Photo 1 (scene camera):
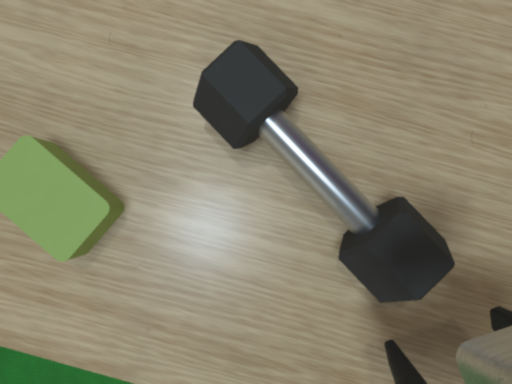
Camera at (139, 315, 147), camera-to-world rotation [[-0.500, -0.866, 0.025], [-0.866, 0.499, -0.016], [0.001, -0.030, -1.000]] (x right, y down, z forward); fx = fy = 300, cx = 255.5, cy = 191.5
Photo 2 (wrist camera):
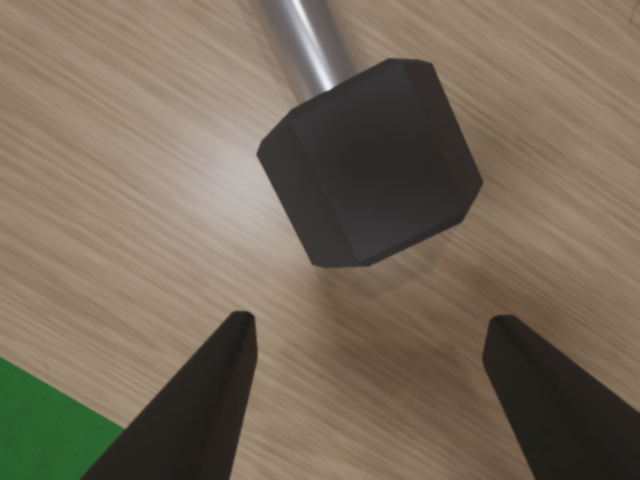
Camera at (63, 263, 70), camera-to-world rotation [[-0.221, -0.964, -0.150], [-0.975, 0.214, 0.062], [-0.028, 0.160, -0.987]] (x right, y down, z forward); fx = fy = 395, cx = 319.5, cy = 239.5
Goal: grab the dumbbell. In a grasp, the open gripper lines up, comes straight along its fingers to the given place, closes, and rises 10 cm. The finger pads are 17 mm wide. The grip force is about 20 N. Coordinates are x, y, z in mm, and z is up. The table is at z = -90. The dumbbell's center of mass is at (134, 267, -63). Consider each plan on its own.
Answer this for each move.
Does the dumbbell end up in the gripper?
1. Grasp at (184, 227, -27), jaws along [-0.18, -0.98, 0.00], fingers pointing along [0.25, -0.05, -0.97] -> No
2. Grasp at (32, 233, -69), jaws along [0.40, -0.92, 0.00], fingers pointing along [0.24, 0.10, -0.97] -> No
